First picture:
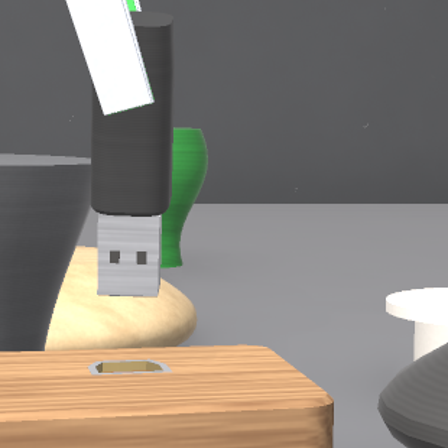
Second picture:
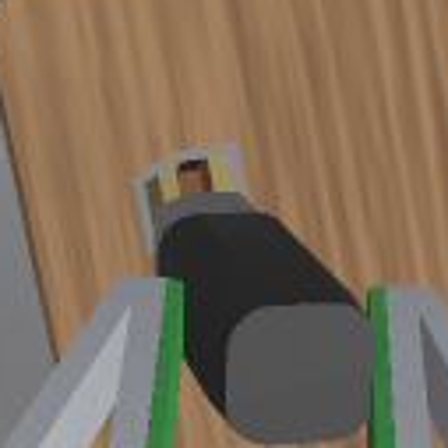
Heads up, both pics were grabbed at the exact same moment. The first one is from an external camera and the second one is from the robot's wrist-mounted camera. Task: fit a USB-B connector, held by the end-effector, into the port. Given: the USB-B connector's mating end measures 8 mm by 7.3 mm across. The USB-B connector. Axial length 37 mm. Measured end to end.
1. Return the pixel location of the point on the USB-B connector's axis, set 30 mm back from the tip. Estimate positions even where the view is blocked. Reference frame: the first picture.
[133, 74]
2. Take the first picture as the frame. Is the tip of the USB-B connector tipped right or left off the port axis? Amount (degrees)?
0°
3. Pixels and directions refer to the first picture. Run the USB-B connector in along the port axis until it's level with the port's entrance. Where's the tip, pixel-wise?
[128, 367]
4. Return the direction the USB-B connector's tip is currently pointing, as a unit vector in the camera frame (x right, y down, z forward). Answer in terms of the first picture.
[-0.08, 0.96, 0.28]
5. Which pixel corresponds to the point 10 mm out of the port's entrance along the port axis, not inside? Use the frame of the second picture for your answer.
[187, 235]
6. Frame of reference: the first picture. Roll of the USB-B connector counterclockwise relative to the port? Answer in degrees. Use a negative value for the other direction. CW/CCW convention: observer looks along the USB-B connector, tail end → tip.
-12
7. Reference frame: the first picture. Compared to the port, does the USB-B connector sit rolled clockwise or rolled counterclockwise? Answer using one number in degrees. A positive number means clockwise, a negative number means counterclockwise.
12
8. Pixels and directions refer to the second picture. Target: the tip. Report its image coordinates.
[195, 237]
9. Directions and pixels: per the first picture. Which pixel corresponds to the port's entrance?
[128, 366]
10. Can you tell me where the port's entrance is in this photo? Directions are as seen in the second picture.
[193, 207]
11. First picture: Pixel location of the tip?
[130, 287]
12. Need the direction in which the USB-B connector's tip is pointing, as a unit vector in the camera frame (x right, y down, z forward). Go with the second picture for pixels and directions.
[-0.24, -0.19, 0.95]
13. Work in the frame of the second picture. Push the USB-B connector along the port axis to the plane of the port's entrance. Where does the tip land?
[201, 205]
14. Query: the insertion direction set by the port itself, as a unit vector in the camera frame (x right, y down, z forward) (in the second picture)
[0.00, -0.21, 0.98]
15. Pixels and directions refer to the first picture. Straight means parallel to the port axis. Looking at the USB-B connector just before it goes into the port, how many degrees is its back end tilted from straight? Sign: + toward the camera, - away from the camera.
+14°
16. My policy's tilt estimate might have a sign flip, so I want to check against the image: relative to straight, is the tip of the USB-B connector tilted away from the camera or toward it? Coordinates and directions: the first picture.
The tip is tilted away from the camera.
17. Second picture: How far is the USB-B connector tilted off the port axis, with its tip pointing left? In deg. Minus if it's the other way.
14
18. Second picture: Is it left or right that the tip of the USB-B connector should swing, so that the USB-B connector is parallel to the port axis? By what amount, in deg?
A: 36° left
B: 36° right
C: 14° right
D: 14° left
C
